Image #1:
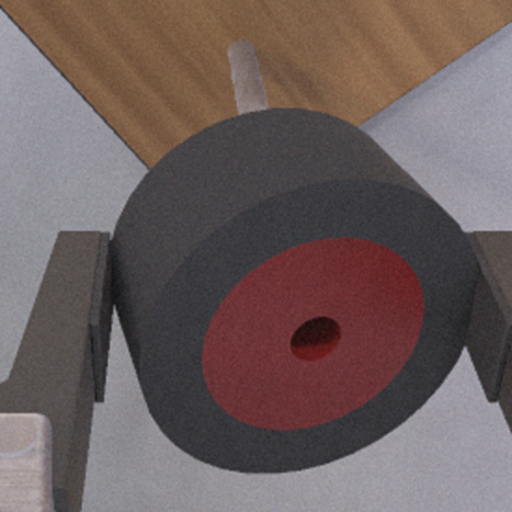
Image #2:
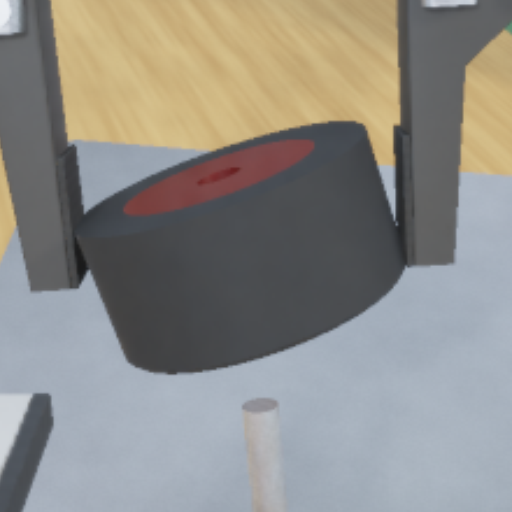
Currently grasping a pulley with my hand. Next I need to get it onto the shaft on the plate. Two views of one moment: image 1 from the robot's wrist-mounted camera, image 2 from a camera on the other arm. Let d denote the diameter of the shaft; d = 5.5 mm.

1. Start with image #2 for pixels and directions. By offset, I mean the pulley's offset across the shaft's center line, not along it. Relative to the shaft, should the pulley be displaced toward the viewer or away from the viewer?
Toward the viewer
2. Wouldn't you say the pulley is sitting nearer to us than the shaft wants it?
No
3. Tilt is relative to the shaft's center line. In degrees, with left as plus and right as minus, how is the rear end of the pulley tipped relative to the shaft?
+14°
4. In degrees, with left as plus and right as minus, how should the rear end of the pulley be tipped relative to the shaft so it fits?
-14°
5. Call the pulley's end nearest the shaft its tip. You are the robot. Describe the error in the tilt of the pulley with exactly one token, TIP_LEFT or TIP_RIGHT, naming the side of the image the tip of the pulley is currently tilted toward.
TIP_RIGHT
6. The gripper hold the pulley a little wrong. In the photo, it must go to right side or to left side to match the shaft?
Left side
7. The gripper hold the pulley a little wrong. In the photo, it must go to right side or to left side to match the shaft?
Left side
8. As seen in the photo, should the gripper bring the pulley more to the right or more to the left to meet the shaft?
It should bring it more to the left.
